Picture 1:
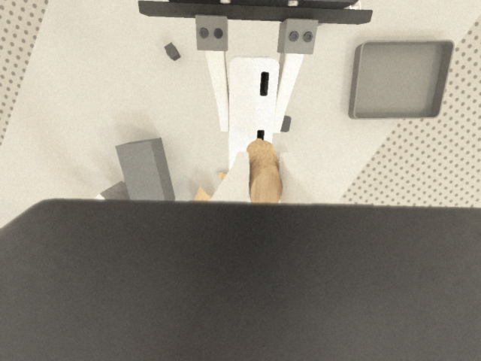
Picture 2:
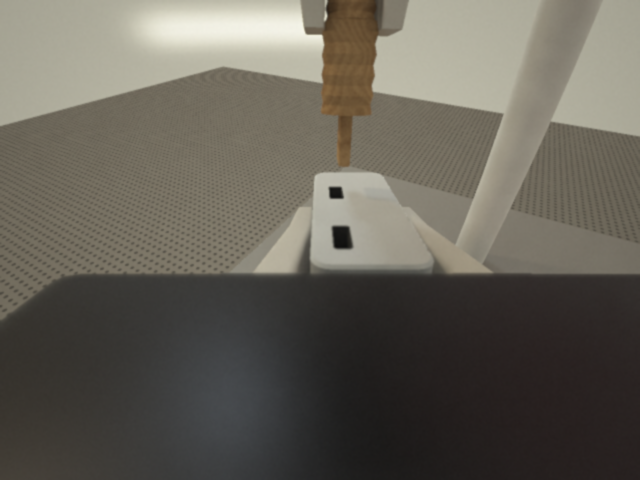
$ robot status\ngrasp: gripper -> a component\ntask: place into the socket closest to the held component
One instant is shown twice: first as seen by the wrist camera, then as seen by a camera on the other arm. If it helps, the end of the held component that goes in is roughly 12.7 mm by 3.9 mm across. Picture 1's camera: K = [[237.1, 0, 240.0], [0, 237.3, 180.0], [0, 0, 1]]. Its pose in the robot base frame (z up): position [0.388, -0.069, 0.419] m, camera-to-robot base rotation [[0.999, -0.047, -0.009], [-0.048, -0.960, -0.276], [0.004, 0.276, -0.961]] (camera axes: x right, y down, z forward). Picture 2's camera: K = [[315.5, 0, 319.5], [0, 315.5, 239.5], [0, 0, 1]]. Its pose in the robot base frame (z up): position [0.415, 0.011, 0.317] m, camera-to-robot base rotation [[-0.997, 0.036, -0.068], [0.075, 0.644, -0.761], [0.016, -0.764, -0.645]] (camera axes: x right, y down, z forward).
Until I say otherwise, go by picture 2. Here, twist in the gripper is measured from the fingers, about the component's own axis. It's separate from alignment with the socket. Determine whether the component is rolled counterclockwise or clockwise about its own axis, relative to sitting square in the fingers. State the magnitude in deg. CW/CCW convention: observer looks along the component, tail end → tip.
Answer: 0 degrees
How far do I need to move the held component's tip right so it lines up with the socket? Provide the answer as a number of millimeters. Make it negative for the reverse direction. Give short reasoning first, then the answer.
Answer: Tip at (342, 162), socket at (335, 192)
Gap along the axis ≈ 10.5 mm
Pushed straight in, it lands at (341, 190)
Its miss has a component of 5.9 px right
Scale that way ≈ 2.72 px/mm
Offset = 5.9 / 2.72 = 2.2 mm
So: -2.2
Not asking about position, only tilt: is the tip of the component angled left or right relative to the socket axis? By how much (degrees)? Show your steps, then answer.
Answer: Tip at (342, 162)
30 mm back along its center line: (347, 65)
If it were straight, that would be at (346, 65)
The difference has a component of 1.6 px right
At about 3.23 px/mm, that's 1.6 / 3.23 = 0.5 mm
Its tail end leans asin(0.5 / 30) = 1° that way, so its tip points left
So: Left, 1 degree
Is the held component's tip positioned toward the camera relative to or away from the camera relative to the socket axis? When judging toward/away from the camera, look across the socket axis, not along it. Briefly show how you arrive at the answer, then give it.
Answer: Picture 2: tip at (342, 162), socket at (335, 192)
Picture 1: tip at (257, 147), socket at (260, 139)
Let g be the gap along the axis, d the offset away from picture 2's camera, and s the offset to the right in picture 2
s ≈ 2.2 mm
In picture 2 it looks 10.6 mm out along the axis: 0.94 g + 0.33 d = 10.6
In picture 1 it looks 4.5 mm out along the axis: 0.33 g + 0.87 d - 0.35 s = 4.5
Solving: g = 10.6 mm, d = 2.1 mm
So: Away
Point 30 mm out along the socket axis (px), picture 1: (264, 156)
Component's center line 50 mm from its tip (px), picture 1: (264, 185)
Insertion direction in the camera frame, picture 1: [-0.01, -0.48, 0.88]
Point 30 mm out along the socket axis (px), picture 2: (338, 103)
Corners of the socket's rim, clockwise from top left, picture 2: (329, 186), (341, 186), (343, 198), (330, 198)
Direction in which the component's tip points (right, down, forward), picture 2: [-0.02, 0.88, 0.47]
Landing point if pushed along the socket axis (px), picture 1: (256, 142)
